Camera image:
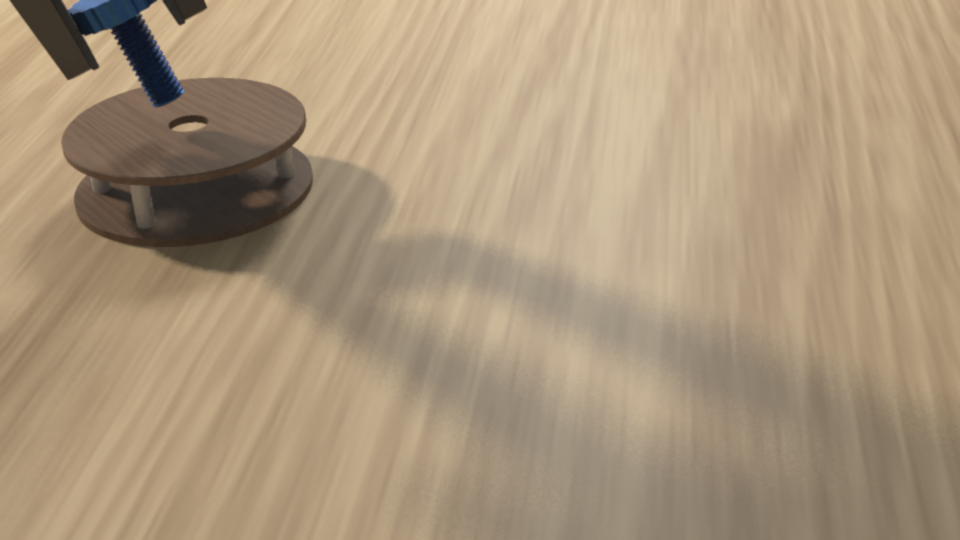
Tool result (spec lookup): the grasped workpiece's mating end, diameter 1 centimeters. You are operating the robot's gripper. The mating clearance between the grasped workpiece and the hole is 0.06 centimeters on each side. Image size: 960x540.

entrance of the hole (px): (188, 123)
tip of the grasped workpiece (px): (168, 98)
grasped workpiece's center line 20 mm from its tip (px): (132, 34)
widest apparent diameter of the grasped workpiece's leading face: 35 px
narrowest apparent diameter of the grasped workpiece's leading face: 9 px
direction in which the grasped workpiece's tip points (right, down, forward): [0.38, 0.80, 0.46]
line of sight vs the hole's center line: 67 degrees
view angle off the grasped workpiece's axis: 75 degrees
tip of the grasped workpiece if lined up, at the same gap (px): (183, 93)
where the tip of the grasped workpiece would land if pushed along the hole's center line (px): (174, 129)
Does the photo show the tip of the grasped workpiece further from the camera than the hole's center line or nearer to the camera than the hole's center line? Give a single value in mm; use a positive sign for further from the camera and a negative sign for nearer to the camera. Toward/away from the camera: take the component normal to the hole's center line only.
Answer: -2.8
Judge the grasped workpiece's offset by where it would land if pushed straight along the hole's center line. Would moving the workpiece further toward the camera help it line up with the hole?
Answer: No
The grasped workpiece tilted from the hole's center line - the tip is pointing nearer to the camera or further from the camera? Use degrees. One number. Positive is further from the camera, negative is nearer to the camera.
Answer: -6
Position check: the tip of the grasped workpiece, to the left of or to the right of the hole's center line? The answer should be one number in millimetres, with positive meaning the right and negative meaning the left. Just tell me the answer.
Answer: -4.2
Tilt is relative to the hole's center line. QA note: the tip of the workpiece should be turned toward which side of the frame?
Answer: Left
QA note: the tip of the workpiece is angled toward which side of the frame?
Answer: Right
